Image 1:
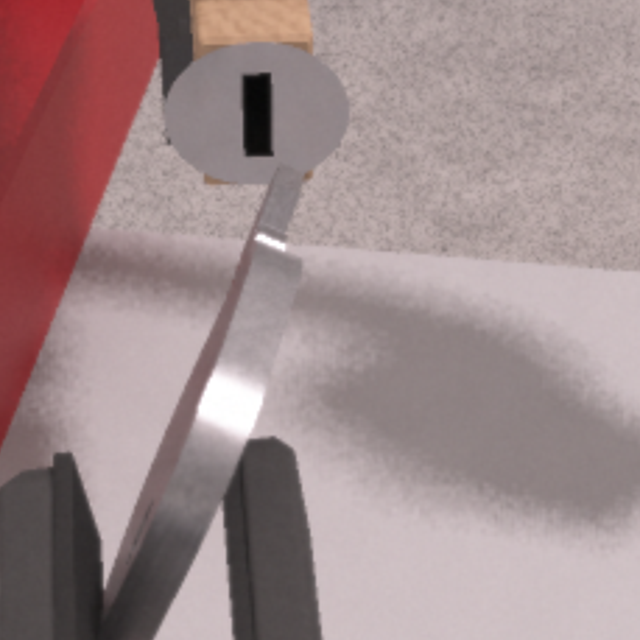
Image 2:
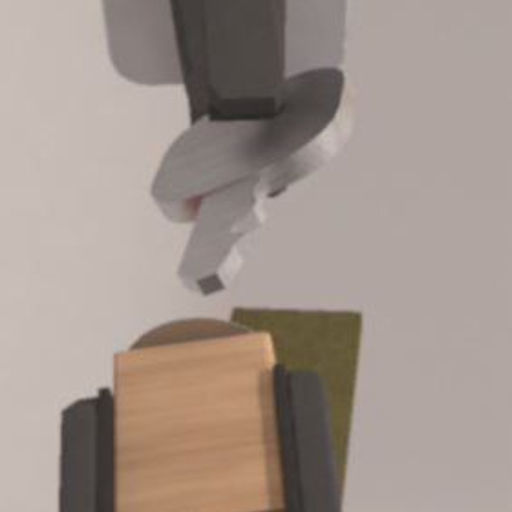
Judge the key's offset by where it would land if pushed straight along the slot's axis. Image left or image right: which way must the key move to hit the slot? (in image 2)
Image left

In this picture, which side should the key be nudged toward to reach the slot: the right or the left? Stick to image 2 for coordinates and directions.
It should be nudged toward the left.

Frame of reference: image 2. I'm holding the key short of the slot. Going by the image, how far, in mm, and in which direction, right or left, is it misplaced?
2 mm, right

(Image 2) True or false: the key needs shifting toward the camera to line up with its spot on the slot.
False

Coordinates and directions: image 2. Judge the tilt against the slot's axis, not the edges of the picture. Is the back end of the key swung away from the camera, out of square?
Yes

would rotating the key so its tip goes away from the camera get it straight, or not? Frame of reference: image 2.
yes

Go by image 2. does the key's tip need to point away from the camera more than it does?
yes

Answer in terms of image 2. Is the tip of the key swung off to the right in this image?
No.

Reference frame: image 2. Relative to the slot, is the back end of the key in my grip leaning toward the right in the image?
Yes

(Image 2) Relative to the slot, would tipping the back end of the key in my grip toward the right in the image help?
No
